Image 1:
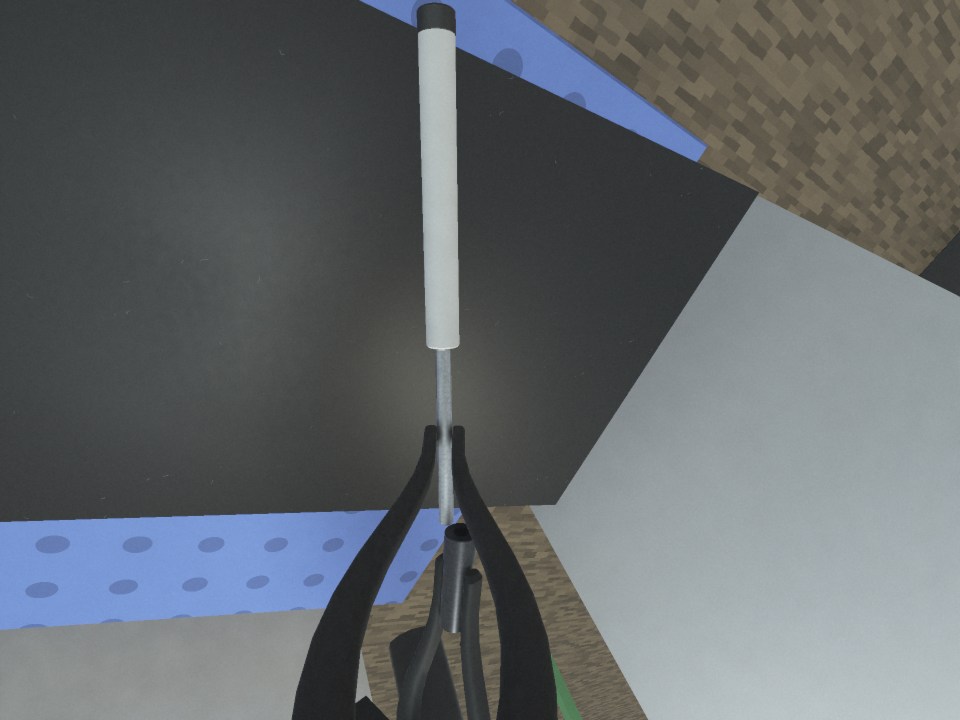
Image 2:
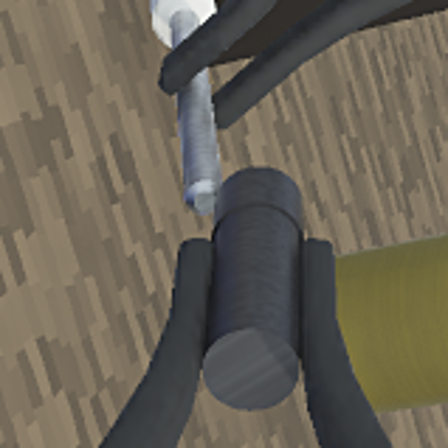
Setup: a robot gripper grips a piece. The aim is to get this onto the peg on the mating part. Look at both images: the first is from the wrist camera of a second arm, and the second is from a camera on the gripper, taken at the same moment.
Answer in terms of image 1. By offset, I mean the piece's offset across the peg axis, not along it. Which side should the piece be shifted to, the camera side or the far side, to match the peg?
The far side, 5 mm.
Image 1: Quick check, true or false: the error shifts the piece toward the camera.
True
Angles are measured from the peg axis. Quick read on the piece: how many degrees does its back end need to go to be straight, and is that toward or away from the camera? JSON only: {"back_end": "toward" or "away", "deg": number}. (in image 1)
{"back_end": "toward", "deg": 4}
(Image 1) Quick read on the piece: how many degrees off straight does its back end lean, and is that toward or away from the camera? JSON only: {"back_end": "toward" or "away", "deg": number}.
{"back_end": "away", "deg": 4}
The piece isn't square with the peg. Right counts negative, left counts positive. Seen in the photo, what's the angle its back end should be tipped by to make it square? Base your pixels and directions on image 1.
-5°
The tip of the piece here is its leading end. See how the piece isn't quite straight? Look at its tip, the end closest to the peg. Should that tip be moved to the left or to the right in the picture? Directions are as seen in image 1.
Left
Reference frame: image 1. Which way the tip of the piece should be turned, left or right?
It should be turned to the left.
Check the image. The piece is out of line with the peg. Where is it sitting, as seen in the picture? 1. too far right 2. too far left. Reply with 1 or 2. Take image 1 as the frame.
1
